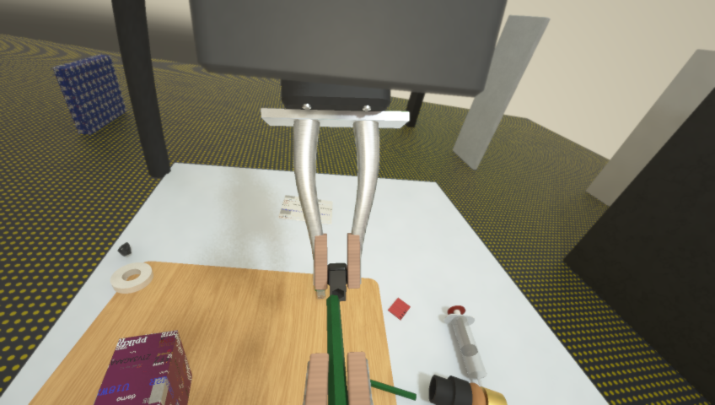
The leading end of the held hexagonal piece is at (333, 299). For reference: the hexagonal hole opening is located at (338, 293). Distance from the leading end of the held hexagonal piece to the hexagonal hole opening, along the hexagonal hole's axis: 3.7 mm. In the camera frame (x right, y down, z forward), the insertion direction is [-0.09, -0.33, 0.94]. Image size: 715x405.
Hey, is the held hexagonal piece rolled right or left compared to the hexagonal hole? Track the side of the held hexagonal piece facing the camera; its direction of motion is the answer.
left
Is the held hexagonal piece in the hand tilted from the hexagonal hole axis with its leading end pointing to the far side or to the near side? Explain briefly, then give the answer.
If it were straight, the held hexagonal piece would be seen about 39° from end-on
It's seen about 37° from end-on
Its tail end leans 39 - 37 = 2° to the near side, so its leading end points to the far side
Answer: far side
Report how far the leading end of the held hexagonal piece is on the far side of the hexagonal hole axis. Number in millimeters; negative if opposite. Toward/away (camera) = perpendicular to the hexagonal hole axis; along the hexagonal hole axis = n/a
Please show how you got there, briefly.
Leading end at (333, 299), hexagonal hole at (338, 293)
Gap along the axis ≈ 3.7 mm
Pushed straight in, it lands at (332, 295)
Its miss has a component of 1.3 px to the far side
Scale that way ≈ 1.38 px/mm
Offset = 1.3 / 1.38 = 0.9 mm
Answer: 0.9
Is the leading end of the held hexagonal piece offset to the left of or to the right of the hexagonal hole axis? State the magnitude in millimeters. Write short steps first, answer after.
Leading end at (333, 299), hexagonal hole at (338, 293)
Gap along the axis ≈ 3.7 mm
Pushed straight in, it lands at (332, 295)
Its miss has a component of 5.1 px left
Scale that way ≈ 1.67 px/mm
Offset = 5.1 / 1.67 = 3.1 mm
Answer: left, 3.1 mm
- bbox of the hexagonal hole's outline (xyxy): [332, 288, 343, 299]
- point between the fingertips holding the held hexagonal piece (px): (337, 359)
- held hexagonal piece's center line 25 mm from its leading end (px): (334, 331)
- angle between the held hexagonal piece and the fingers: 5°
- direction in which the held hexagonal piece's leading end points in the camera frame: [-0.12, -0.30, 0.95]
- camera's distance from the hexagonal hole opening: 17.2 cm
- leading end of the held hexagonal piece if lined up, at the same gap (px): (338, 298)
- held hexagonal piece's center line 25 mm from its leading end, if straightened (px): (333, 333)
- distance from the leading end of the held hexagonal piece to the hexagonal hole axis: 3.2 mm
